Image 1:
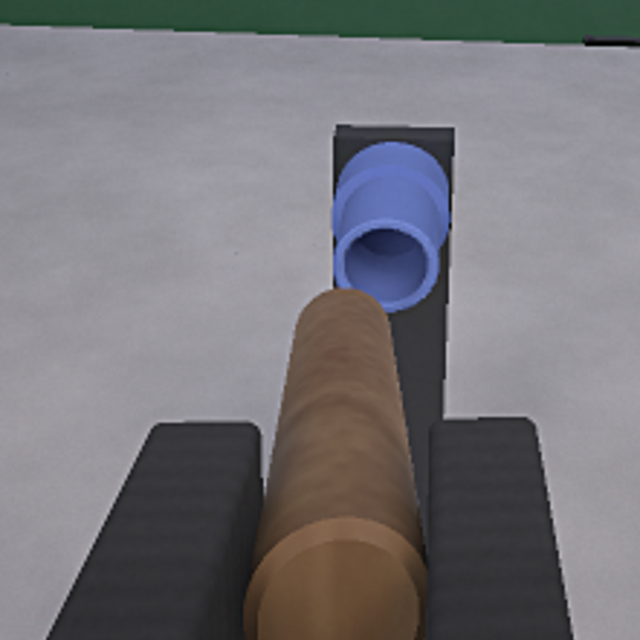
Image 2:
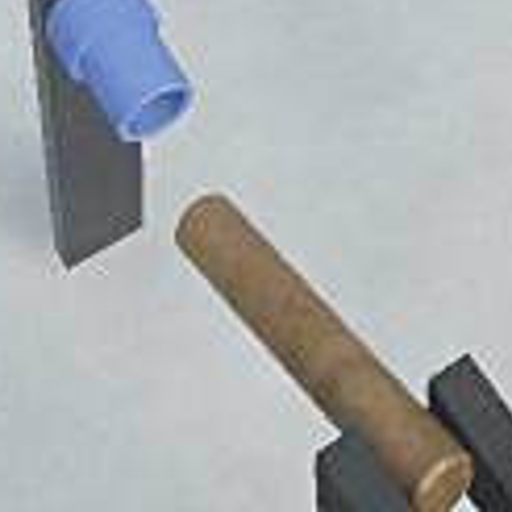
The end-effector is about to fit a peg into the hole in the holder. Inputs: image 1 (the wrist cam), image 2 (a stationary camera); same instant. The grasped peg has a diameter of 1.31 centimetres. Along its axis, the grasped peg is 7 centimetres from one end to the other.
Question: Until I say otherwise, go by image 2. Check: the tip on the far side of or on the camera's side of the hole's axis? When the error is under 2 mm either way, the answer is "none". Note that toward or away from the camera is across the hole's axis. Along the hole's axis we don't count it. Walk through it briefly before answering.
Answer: Image 2: tip at (200, 219), hole at (157, 113)
Image 1: tip at (342, 332), hole at (385, 267)
Let g be the gap along the axis, d the offset away from image 2's camera, and s the offset to the right in image 2
s ≈ -3.8 mm
In image 2 it looks 20.4 mm out along the axis: 0.92 g + 0.4 d = 20.4
In image 1 it looks 9.3 mm out along the axis: 0.49 g + 0.83 d - 0.27 s = 9.3
Solving: g = 24.0 mm, d = -4.2 mm
Answer: camera's side

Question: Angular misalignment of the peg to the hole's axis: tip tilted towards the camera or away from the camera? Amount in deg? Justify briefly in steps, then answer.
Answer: If it were straight, the peg would be seen about 70° from end-on
It's seen about 54° from end-on
Its rear end leans 70 - 54 = 16° towards the camera, so its tip points away from the camera
Answer: 16 degrees away

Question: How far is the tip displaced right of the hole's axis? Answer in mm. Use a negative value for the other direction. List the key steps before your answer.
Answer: Tip at (200, 219), hole at (157, 113)
Gap along the axis ≈ 24.2 mm
Pushed straight in, it lands at (136, 117)
Its miss has a component of 19.7 px left
Scale that way ≈ 5.12 px/mm
Offset = 19.7 / 5.12 = 3.8 mm
Answer: -3.8

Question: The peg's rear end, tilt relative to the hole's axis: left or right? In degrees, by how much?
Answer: 9 degrees right

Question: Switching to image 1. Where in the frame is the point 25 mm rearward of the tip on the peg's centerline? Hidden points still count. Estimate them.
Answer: (341, 394)

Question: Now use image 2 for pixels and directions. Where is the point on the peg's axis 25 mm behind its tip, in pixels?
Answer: (279, 306)

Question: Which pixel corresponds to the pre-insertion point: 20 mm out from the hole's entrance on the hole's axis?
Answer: (210, 196)

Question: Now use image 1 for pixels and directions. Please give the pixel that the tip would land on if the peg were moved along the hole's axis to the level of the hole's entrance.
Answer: (356, 248)
